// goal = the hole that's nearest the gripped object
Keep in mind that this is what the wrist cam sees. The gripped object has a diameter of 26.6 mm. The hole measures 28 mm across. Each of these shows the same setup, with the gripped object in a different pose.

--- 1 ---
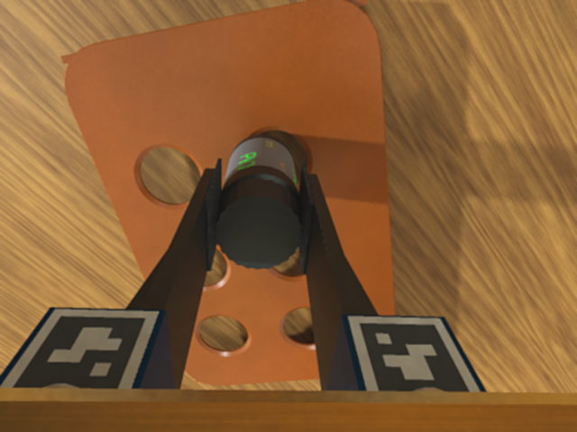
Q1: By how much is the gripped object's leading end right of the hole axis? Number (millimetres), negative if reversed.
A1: -5.4
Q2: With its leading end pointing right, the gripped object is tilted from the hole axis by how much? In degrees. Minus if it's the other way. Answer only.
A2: -6
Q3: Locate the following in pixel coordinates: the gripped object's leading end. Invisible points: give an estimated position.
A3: [261, 163]
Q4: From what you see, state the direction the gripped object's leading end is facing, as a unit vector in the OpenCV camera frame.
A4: [-0.05, -0.48, 0.87]

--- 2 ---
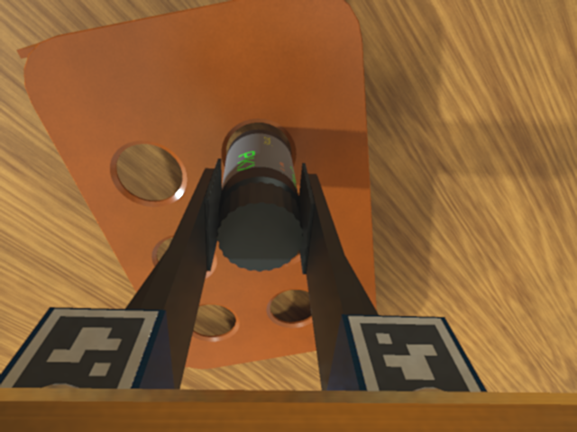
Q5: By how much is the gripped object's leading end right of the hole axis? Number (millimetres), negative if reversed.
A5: 0.0
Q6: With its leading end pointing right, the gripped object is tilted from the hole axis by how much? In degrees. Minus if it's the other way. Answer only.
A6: 0
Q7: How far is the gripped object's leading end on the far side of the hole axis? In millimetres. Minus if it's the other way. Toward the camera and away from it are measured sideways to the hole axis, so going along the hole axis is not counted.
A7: 0.0
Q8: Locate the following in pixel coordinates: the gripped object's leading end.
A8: [259, 158]
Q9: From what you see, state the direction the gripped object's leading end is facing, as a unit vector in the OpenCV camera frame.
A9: [-0.07, -0.55, 0.83]

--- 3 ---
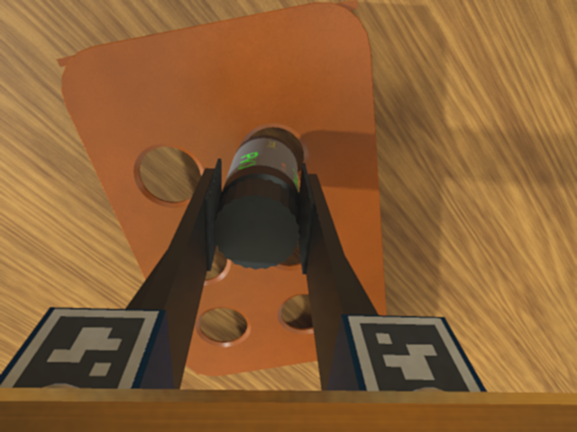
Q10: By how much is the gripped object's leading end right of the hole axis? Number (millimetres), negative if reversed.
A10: -3.5
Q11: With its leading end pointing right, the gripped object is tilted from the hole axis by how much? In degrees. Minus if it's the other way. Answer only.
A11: +2
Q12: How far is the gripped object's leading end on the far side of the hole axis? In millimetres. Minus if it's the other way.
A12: -1.5
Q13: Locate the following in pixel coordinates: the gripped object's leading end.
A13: [265, 164]
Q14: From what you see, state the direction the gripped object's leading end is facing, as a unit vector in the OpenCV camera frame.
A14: [-0.01, -0.48, 0.88]
